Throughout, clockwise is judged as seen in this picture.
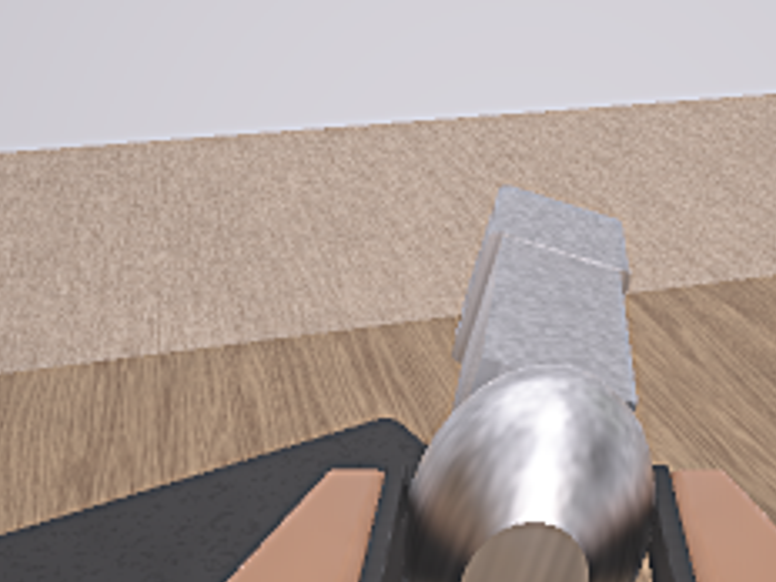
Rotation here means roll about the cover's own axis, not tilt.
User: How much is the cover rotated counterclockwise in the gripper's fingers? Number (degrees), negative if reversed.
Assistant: -18

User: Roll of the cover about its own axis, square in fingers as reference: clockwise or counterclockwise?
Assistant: clockwise
